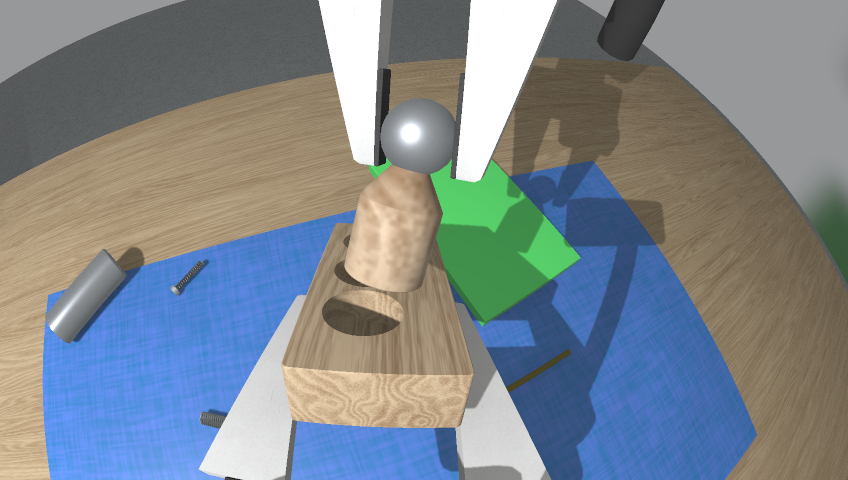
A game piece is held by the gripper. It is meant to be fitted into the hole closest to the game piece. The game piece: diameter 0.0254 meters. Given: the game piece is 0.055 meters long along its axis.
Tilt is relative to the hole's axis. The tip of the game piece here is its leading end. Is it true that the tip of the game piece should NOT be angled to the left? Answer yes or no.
yes
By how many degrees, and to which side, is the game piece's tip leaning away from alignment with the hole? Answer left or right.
10.6 degrees, left
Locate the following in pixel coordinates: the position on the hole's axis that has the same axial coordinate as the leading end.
[363, 275]
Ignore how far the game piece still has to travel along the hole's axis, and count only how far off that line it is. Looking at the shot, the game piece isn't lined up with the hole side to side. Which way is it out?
Right
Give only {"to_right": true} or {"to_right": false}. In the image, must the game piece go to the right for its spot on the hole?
{"to_right": false}
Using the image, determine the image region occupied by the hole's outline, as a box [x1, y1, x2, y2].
[321, 290, 403, 336]
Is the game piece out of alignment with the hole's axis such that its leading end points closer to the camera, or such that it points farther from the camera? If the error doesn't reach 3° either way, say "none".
Closer
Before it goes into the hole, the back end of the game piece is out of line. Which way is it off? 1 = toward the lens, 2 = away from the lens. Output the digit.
2
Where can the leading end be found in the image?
[383, 274]
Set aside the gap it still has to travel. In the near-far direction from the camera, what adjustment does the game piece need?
Move it nearer the camera.
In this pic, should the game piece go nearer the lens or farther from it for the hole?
Nearer
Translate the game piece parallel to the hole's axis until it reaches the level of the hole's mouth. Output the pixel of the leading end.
[381, 309]
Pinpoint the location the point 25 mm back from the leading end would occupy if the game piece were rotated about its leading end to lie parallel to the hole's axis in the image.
[387, 197]
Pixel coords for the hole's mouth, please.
[362, 311]
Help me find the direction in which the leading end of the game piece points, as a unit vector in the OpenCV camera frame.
[-0.26, 0.93, 0.27]
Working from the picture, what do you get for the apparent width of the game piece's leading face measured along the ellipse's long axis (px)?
77
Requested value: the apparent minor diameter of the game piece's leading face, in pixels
29
